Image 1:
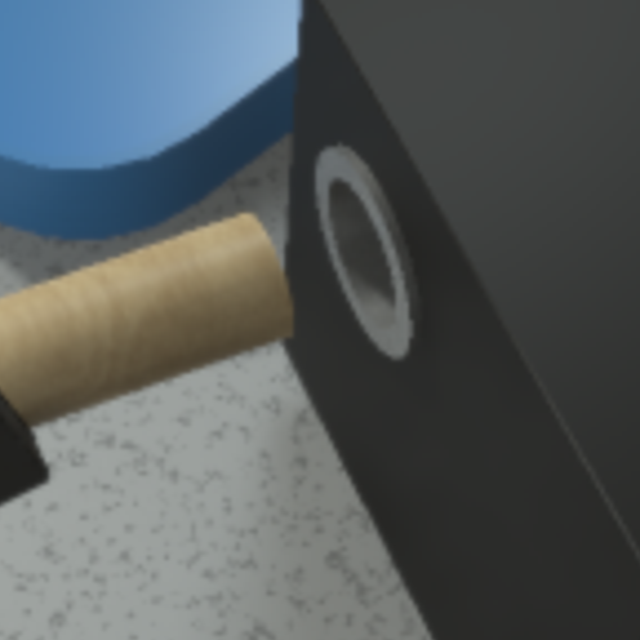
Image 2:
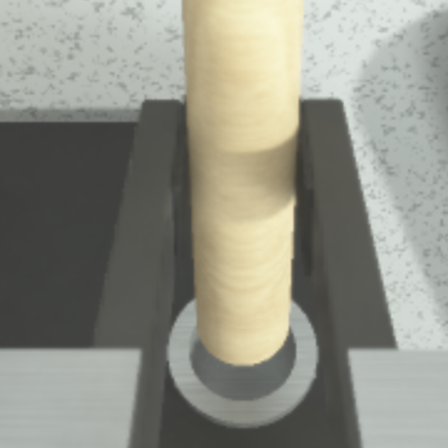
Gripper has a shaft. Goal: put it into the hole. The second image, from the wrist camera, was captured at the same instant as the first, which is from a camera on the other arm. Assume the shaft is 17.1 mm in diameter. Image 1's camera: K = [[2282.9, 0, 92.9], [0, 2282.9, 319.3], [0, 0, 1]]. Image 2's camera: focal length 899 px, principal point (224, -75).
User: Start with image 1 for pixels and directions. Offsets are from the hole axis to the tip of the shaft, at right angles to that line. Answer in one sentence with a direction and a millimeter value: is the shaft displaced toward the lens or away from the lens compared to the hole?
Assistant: It is displaced 2.6 mm toward the lens.
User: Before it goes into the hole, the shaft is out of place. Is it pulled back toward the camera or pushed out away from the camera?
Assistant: Pulled back
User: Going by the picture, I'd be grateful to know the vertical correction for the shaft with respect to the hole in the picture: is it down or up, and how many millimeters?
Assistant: Down, 1.6 mm
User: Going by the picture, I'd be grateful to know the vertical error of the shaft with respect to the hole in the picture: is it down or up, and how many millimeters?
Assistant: Up, 1.6 mm
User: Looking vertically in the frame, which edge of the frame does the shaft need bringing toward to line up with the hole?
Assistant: The bottom edge
